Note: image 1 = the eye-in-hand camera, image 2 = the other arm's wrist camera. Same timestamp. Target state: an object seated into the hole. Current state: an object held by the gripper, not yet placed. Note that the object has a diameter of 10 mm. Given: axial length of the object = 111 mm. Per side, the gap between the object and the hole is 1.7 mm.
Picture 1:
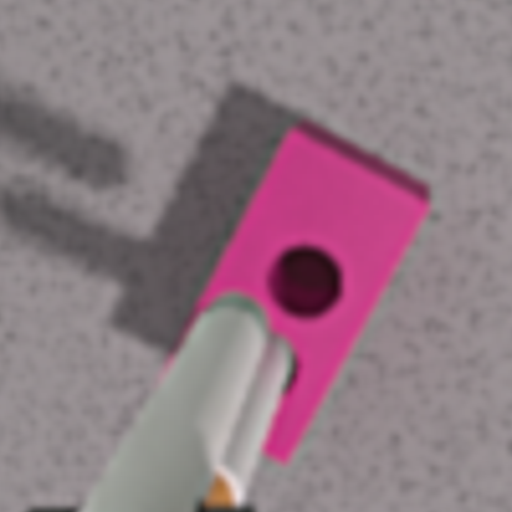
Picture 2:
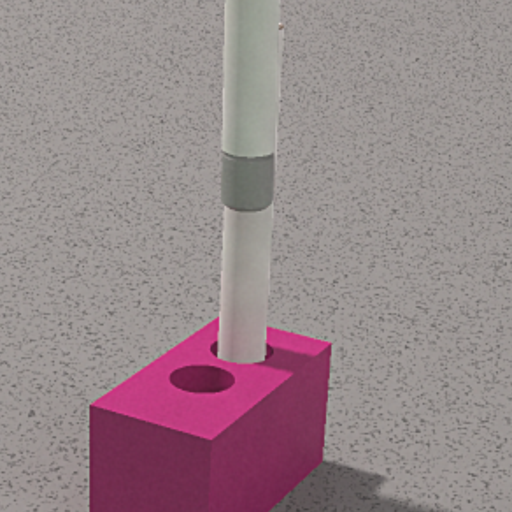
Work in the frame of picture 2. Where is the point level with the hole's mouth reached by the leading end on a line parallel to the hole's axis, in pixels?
[237, 382]
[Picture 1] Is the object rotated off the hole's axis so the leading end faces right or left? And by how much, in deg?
1° left
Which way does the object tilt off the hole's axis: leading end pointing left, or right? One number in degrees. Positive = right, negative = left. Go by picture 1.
-1
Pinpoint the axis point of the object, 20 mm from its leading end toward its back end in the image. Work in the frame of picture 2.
[249, 102]
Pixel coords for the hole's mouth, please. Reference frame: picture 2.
[202, 379]
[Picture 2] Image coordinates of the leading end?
[246, 205]
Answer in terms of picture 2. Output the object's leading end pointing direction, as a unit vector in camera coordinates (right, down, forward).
[-0.03, 0.90, 0.44]
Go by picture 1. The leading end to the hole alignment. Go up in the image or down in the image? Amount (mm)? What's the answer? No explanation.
1.0 mm down
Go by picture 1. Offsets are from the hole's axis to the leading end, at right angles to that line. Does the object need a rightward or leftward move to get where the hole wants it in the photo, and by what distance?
Rightward, 7.2 mm
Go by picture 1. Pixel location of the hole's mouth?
[305, 282]
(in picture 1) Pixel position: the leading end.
[235, 324]
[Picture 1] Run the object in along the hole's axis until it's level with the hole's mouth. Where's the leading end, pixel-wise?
[263, 276]
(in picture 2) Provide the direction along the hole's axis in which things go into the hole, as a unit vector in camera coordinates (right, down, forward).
[-0.05, 0.90, 0.44]
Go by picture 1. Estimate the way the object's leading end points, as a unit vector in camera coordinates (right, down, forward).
[0.00, -0.23, 0.97]
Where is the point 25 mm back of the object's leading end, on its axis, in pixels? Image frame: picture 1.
[214, 366]
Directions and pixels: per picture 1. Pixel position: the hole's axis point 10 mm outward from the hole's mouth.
[300, 293]
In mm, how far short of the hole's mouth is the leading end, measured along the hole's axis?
37.3 mm
